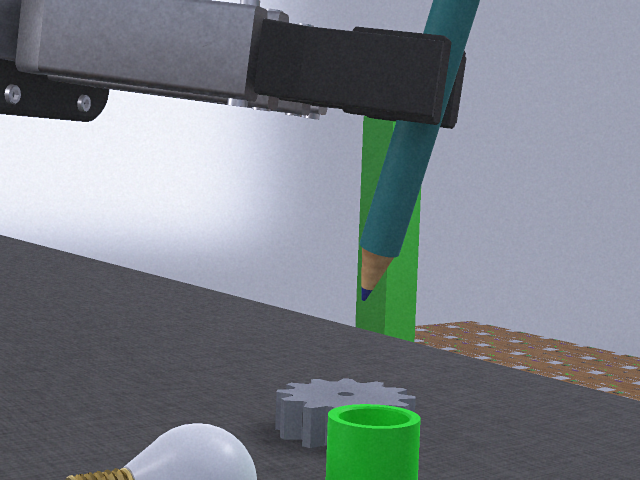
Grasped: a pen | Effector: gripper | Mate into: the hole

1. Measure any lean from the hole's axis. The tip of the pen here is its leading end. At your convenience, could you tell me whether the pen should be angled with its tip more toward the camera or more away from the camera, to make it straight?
Toward
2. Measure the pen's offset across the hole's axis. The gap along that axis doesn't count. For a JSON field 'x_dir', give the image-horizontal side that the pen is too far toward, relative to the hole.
left
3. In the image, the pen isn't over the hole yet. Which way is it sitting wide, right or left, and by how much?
Left, 3.9 mm
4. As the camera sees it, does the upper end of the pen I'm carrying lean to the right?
Yes
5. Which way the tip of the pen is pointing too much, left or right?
It points too much to the left.
